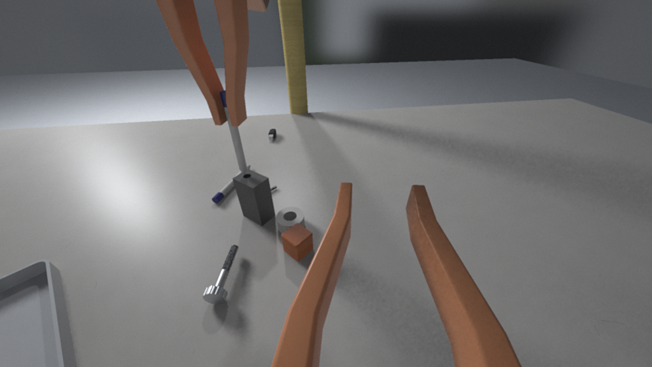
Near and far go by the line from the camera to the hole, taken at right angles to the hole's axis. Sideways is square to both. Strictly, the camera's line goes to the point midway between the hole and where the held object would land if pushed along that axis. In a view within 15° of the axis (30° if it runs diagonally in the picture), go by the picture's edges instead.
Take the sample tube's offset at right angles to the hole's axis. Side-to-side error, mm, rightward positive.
-2 mm
